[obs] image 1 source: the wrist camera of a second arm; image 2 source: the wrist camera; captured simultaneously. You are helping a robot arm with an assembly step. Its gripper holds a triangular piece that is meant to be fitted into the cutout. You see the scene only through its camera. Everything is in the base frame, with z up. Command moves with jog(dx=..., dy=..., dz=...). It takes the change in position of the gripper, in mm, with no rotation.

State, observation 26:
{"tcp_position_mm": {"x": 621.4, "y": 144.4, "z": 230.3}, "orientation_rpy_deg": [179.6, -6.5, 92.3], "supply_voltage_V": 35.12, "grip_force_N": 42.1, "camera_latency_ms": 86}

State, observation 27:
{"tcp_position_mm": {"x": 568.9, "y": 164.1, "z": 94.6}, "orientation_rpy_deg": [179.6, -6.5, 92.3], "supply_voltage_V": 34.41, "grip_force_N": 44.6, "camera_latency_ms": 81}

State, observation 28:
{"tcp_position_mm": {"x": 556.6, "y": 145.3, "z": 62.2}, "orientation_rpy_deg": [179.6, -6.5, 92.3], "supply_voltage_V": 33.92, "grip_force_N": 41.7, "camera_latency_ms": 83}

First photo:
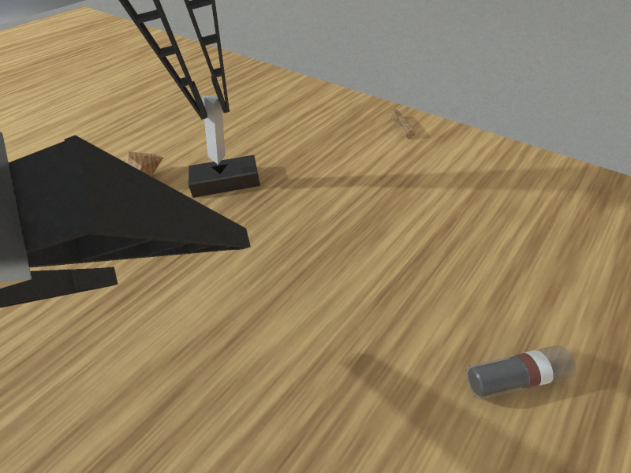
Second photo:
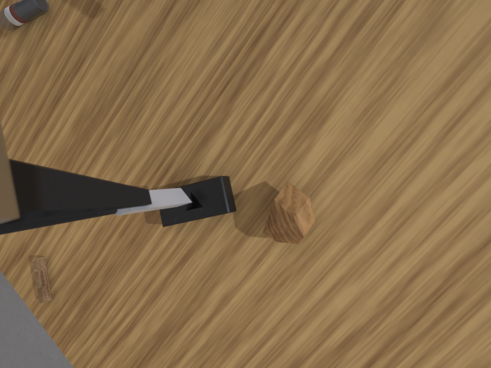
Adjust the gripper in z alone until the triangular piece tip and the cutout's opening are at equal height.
jog(dx=0.0, dy=0.0, dz=-11.2)
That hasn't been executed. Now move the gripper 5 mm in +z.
jog(dx=0.0, dy=0.0, dz=5.0)
